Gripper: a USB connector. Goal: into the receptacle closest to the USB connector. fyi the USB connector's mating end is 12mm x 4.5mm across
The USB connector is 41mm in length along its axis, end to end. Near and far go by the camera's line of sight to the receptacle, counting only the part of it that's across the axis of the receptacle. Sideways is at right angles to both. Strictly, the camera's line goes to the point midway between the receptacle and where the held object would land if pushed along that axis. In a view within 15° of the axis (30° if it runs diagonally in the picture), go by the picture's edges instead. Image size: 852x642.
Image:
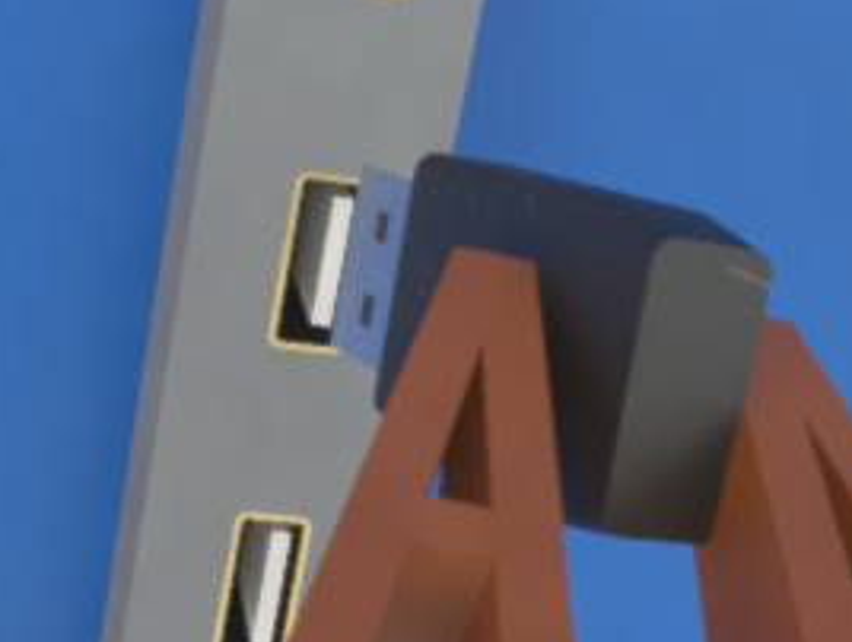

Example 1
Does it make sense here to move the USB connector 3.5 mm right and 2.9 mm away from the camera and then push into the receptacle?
No. That move goes the wrong way. Swing the USB connector's back end 13.4° left and 4.0° away from the camera, pivoting on its tip. Turn it 2.6° counterclockwise, as seen from its back end. Shift the USB connector 3.5 mm left and 2.9 mm away from the camera. Then push it straight in.
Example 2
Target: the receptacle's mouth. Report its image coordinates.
(321, 264)
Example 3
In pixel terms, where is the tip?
(376, 259)
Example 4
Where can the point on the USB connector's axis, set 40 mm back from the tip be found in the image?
(678, 390)
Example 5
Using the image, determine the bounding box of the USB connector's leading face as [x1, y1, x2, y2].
[328, 163, 424, 354]
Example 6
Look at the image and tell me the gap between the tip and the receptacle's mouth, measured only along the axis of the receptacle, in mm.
11.5 mm
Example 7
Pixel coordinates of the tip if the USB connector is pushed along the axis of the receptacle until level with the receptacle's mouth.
(349, 208)
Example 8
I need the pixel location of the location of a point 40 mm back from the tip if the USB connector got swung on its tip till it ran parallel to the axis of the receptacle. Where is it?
(524, 538)
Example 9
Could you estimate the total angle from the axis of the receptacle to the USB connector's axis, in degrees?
14.0°
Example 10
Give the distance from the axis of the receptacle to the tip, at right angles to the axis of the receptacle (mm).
4.5 mm
